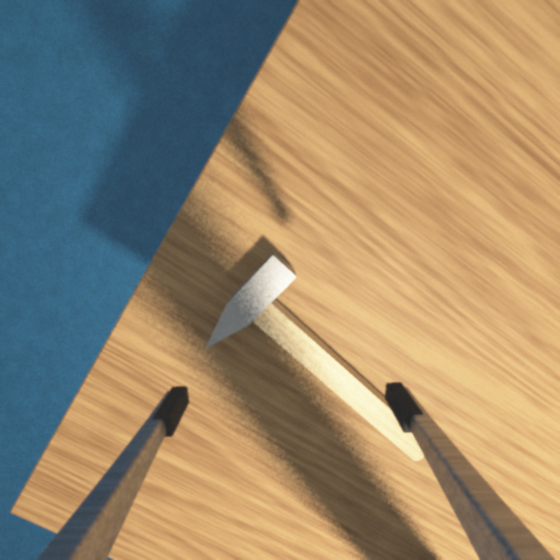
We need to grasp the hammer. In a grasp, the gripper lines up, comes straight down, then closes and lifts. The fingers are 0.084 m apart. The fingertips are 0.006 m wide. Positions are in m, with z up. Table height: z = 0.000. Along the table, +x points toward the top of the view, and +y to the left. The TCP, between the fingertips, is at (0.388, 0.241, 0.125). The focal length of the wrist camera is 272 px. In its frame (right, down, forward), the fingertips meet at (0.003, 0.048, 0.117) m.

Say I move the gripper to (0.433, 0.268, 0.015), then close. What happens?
A finger catches its edge, and pushes it aside.

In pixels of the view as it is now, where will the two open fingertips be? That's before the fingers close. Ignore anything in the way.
(196, 252) and (303, 249)
